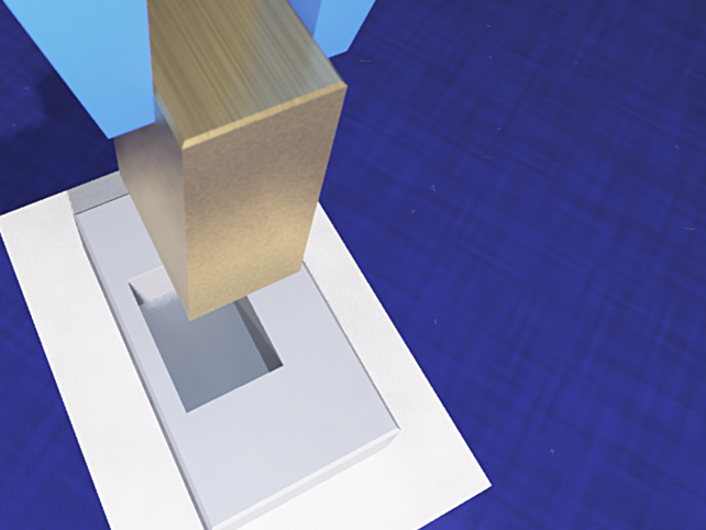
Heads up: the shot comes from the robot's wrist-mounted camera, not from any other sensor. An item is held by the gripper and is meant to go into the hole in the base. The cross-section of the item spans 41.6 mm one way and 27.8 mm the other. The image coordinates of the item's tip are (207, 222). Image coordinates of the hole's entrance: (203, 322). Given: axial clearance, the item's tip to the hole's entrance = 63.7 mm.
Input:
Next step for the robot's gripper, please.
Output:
It's lined up and straight, so guide it straight in.
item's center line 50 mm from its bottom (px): (208, 98)
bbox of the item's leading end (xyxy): [124, 140, 295, 318]
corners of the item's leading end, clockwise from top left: (124, 177), (221, 140), (295, 271), (191, 318)
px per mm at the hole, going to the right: 3.3
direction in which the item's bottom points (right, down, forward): [-0.06, 0.52, 0.85]
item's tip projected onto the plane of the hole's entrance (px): (206, 317)
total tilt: 0°
